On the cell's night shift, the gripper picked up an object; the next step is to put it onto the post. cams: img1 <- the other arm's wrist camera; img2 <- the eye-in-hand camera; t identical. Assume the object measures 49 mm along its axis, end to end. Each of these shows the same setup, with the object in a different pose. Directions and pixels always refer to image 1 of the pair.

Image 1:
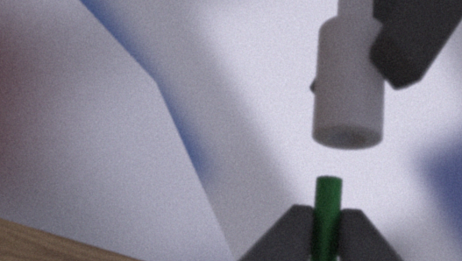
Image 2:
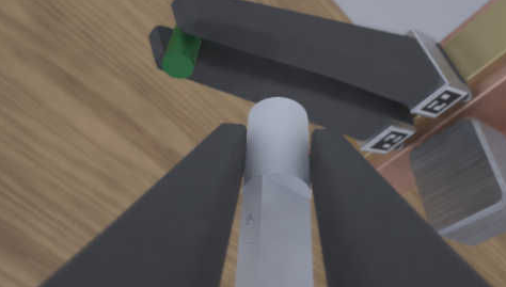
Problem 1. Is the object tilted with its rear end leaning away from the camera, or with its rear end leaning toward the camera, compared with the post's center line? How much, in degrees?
toward, 2.1°
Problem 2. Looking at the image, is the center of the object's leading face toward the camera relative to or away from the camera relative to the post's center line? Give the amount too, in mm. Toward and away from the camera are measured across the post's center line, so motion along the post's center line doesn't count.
toward, 28.0 mm
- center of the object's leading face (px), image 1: (347, 139)
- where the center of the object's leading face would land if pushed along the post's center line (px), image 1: (346, 143)

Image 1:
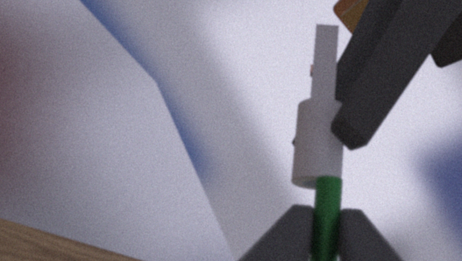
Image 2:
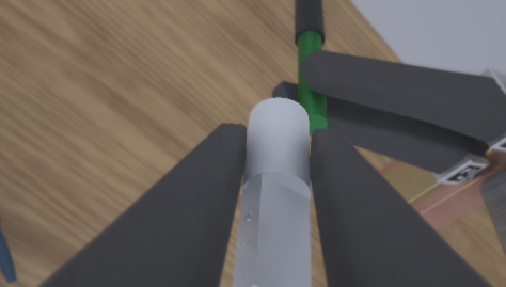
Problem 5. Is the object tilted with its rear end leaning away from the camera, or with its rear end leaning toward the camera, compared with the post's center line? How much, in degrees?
toward, 0.4°
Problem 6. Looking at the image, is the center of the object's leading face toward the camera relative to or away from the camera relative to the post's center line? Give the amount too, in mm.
away, 8.0 mm
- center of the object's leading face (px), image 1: (316, 184)
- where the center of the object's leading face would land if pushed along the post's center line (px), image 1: (316, 185)

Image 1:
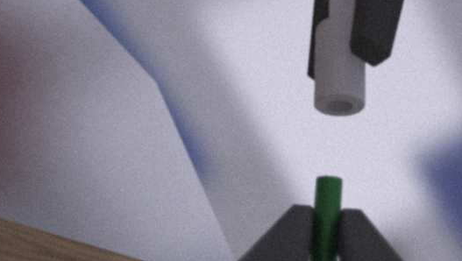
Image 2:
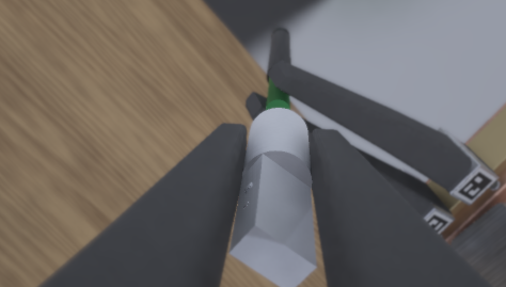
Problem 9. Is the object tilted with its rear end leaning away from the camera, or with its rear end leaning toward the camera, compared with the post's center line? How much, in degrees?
toward, 1.6°
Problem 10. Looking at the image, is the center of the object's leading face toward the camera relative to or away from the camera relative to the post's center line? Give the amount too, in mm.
away, 0.5 mm
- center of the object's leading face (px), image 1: (339, 106)
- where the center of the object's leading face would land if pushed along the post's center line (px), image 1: (334, 180)

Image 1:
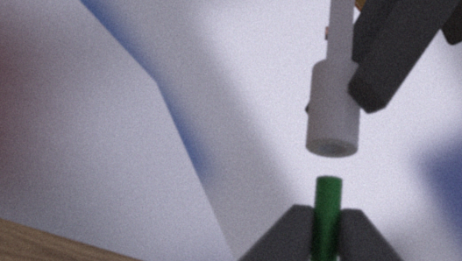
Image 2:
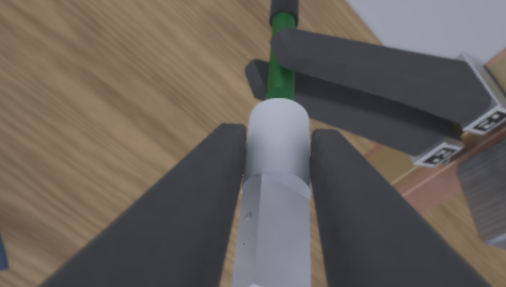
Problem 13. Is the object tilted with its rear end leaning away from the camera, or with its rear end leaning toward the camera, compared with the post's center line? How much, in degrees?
0.0°
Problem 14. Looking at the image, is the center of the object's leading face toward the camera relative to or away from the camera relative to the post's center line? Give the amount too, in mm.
0.0 mm
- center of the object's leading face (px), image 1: (331, 149)
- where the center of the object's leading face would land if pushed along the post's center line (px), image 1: (329, 179)

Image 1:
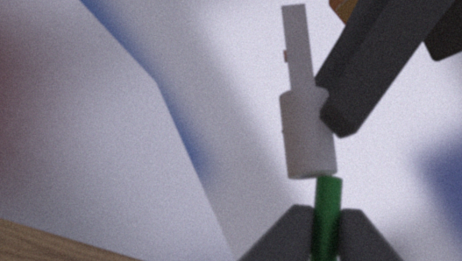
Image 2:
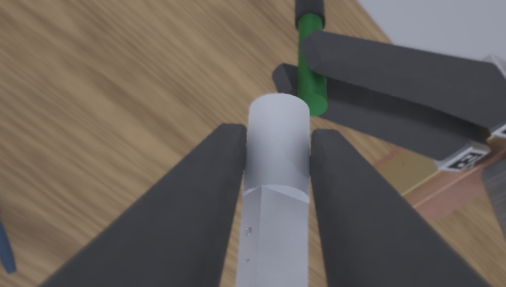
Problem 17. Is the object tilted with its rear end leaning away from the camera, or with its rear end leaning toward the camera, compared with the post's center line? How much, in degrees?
toward, 8.4°
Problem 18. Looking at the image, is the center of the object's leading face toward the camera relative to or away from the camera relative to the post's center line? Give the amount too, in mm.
away, 6.9 mm
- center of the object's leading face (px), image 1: (313, 175)
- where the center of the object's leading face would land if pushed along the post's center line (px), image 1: (312, 184)

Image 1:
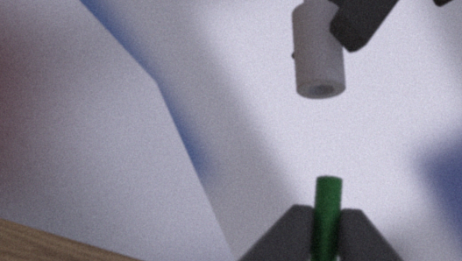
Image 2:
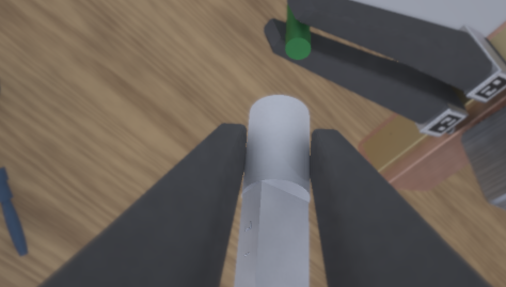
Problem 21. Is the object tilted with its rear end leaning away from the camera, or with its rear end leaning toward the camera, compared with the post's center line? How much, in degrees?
toward, 6.0°
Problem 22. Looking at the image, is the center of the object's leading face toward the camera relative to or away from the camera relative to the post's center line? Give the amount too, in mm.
away, 2.6 mm
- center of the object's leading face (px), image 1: (321, 90)
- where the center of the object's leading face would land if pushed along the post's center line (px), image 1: (313, 180)
